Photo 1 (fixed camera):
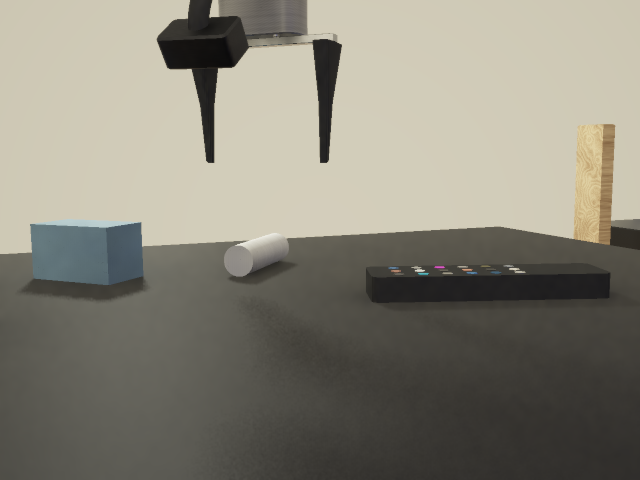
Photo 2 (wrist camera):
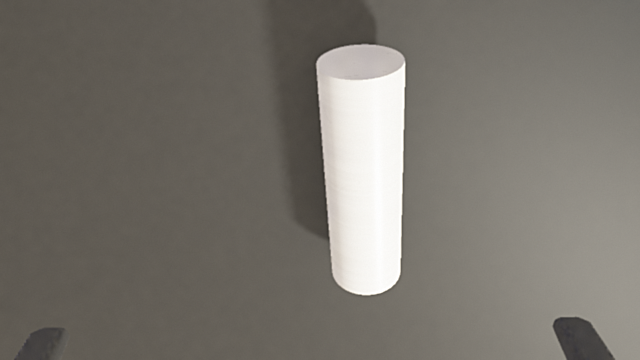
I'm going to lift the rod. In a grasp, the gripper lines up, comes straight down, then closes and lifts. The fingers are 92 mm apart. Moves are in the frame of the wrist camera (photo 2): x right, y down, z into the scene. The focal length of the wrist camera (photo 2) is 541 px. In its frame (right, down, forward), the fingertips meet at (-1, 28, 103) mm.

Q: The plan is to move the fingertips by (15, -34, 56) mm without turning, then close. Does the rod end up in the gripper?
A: No.

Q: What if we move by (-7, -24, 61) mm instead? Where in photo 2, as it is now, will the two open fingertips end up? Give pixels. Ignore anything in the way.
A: (138, 197) and (443, 192)

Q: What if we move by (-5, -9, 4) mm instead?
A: (52, 280) and (517, 271)
